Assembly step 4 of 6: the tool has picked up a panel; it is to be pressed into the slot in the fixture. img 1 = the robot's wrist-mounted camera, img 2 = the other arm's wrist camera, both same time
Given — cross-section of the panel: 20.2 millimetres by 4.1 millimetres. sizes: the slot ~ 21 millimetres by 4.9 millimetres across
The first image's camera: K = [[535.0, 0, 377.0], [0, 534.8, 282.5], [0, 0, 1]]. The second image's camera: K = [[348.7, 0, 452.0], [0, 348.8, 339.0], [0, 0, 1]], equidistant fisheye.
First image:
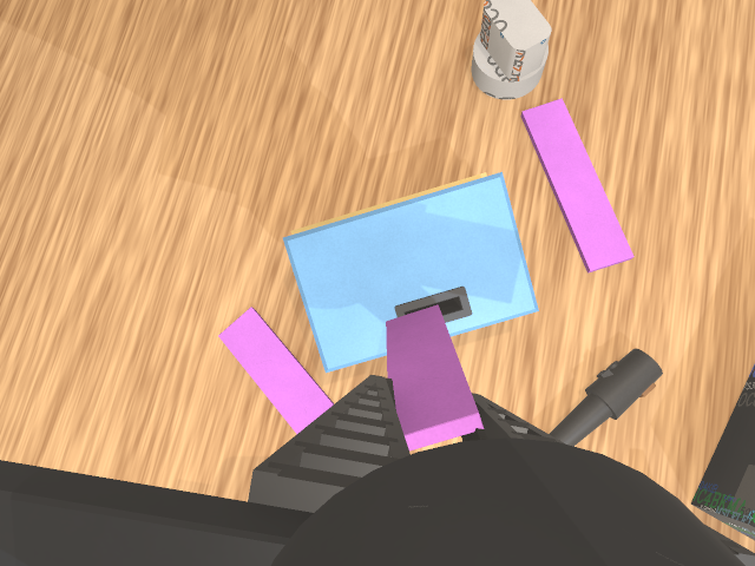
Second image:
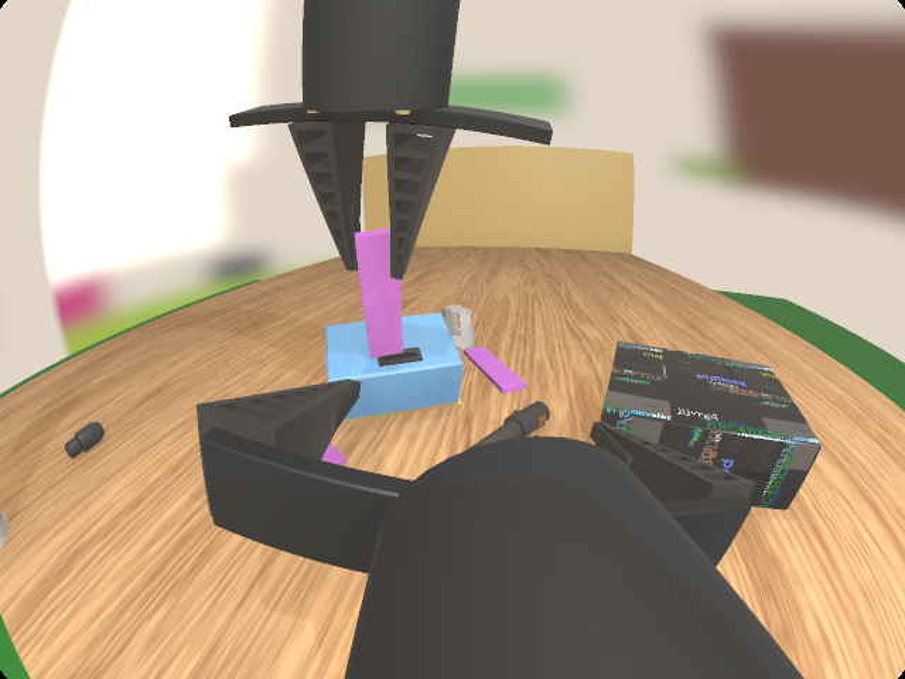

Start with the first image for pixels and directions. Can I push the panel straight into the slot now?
No. Tilt the panel's rear end 7 degrees toward the top of the picture, pivoting on its leading end. Twist it 2 degrees clockwise, as seen from its rear end. Move the panel 8 mm to the right and 2 mm toward the top of the picture. Then slide it straight in.
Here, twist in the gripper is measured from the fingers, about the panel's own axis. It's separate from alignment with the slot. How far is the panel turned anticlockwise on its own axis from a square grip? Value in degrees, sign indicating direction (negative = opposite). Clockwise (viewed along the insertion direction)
30
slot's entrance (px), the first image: (433, 310)
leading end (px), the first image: (413, 317)
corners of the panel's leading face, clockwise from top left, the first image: (385, 321), (438, 304), (441, 314), (389, 331)
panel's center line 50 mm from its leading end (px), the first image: (424, 371)
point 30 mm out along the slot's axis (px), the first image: (443, 327)
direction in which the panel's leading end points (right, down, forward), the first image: [0.01, -0.24, 0.97]
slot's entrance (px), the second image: (399, 355)
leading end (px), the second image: (386, 353)
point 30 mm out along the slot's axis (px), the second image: (398, 317)
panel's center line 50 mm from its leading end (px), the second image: (380, 289)
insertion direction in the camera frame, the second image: [-0.08, 0.75, 0.65]
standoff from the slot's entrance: 3 mm
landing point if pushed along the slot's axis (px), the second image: (386, 357)
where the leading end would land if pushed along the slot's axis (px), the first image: (413, 316)
